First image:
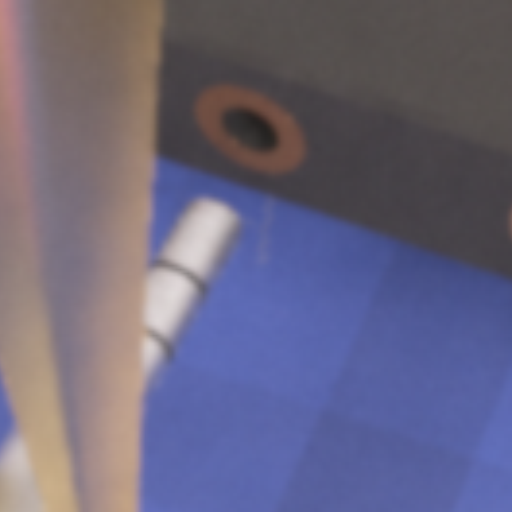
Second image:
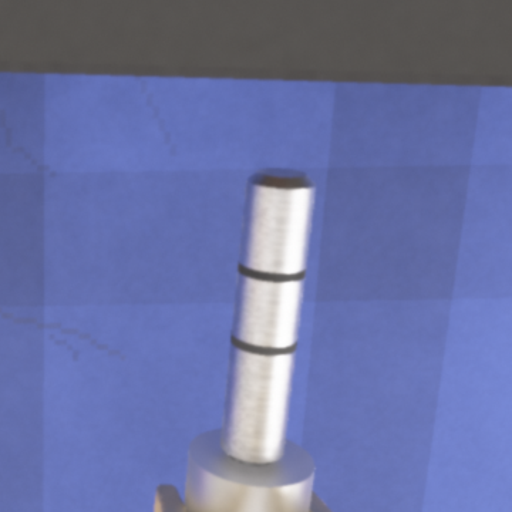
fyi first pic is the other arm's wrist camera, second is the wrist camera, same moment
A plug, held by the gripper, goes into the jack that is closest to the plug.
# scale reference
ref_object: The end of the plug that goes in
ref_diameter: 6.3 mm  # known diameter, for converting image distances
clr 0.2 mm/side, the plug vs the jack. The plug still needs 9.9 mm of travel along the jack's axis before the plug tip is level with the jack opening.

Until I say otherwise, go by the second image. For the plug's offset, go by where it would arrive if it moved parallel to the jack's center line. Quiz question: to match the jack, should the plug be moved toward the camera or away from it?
Toward it
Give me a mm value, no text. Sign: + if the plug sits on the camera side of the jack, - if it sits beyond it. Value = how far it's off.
-1.9
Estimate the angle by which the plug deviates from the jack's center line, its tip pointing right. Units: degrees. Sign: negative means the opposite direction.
-1
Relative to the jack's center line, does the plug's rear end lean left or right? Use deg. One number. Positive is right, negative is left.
1
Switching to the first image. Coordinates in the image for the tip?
(218, 214)
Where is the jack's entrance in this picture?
(250, 129)
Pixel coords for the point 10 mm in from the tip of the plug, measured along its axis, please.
(173, 290)
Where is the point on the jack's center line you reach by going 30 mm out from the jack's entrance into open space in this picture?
(111, 358)
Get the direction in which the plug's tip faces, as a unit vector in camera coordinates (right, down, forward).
[0.40, -0.73, 0.55]
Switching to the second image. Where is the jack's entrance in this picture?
(288, 68)
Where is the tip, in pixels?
(282, 172)
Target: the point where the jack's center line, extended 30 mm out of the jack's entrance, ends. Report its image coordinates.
(250, 372)
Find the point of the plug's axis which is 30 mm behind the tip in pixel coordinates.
(250, 455)
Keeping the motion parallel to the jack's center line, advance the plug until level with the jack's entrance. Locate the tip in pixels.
(295, 66)
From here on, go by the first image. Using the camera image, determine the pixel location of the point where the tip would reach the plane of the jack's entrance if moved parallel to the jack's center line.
(261, 143)
